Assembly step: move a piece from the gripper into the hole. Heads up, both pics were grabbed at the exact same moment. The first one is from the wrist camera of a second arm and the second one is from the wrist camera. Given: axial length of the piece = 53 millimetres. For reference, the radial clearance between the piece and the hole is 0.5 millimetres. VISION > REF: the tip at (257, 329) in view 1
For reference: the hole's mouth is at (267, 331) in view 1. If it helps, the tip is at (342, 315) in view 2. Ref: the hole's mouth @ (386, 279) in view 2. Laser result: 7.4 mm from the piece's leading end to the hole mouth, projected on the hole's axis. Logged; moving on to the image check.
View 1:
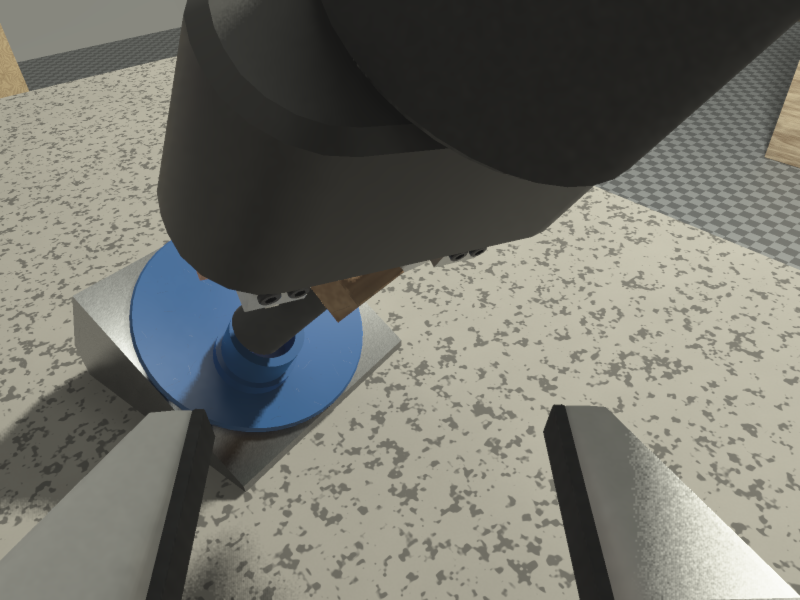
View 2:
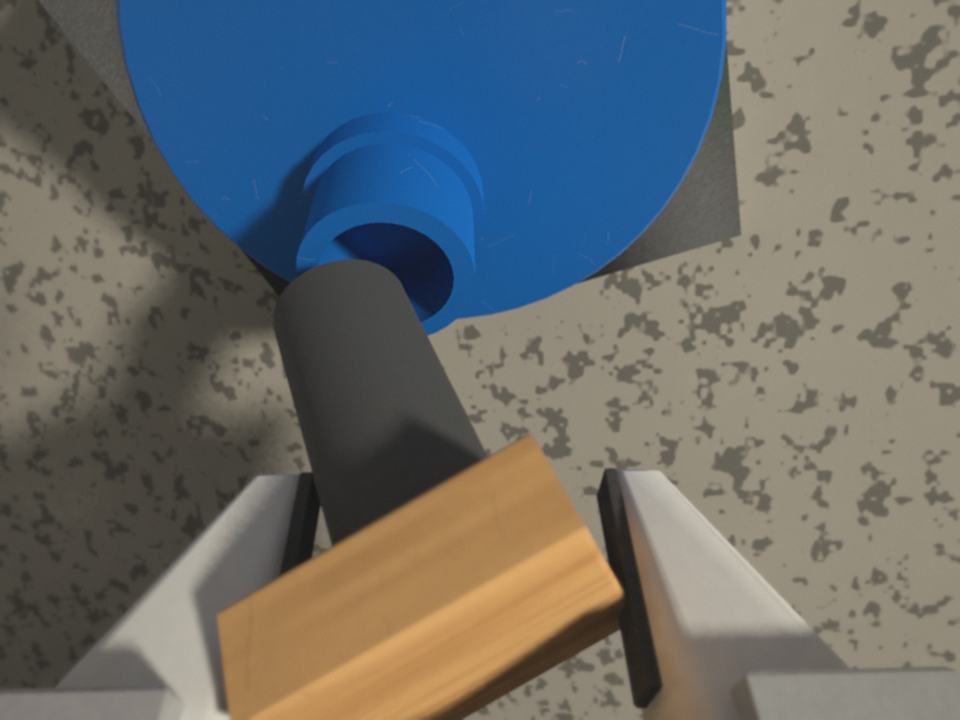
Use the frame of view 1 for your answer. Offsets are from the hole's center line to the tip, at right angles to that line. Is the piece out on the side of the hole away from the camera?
No
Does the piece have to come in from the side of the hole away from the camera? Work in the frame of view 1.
No
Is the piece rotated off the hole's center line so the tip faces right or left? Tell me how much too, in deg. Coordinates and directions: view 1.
left, 14 degrees
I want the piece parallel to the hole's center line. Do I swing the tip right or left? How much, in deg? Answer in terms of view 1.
right, 14 degrees
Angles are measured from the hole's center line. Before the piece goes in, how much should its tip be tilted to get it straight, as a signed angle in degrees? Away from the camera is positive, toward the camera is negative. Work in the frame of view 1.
+15°
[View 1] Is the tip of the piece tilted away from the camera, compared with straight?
No
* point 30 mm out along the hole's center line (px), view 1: (289, 294)
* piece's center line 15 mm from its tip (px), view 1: (281, 308)
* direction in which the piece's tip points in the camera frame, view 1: [-0.67, 0.50, 0.55]
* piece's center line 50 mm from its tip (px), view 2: (463, 632)
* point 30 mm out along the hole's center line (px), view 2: (368, 432)
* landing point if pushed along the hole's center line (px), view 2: (347, 283)
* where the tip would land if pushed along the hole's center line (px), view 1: (252, 337)
